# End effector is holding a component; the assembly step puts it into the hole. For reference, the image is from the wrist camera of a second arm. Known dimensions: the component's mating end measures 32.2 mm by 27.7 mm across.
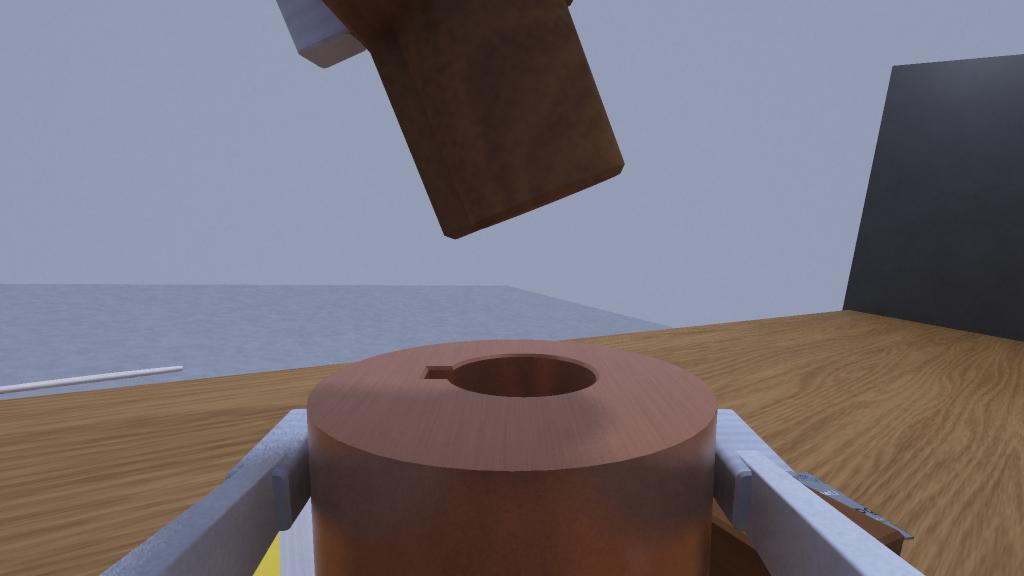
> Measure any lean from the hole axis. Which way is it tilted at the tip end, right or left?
right

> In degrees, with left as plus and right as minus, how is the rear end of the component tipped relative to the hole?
+21.5°

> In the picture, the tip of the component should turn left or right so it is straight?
left

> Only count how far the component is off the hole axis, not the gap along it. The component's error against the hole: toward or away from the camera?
Toward

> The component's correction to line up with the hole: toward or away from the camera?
Away

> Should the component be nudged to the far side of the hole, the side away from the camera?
Yes

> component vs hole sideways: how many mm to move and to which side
4.7 mm, left
